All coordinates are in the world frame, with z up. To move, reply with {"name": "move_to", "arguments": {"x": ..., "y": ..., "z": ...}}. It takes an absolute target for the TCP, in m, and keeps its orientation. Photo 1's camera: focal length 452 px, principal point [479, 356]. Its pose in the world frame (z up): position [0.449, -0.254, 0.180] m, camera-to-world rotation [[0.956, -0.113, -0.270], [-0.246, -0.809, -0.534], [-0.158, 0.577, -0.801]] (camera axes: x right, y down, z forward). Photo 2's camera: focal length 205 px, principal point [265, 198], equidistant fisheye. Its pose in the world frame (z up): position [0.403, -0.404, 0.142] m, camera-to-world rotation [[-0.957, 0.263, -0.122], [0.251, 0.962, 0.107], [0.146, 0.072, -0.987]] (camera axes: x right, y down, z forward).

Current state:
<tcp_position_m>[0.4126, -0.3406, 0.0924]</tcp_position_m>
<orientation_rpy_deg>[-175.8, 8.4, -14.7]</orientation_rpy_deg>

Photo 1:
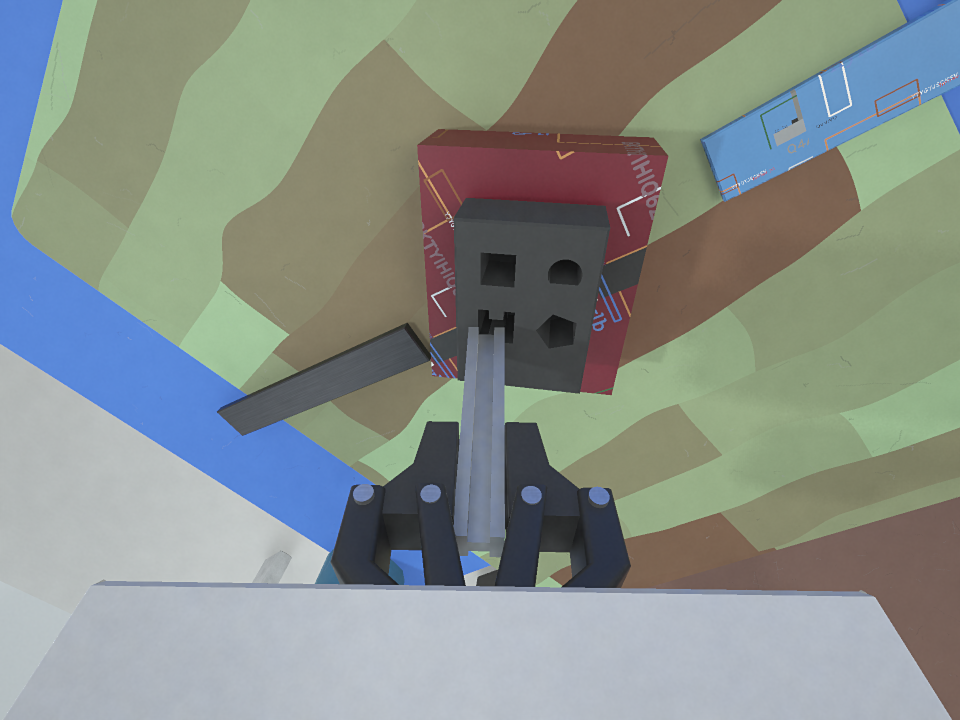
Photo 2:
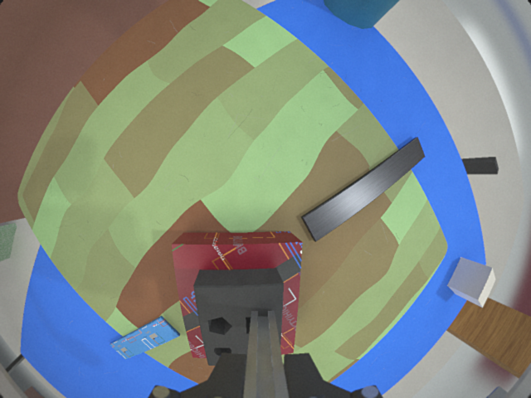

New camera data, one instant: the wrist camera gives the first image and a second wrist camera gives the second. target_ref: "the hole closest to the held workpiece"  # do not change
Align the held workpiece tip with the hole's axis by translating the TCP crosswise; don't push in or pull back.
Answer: {"name": "move_to", "arguments": {"x": 0.4165, "y": -0.3369, "z": 0.0924}}
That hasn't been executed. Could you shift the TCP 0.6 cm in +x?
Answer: {"name": "move_to", "arguments": {"x": 0.4186, "y": -0.3406, "z": 0.0924}}
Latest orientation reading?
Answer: [-175.8, 8.4, -14.7]
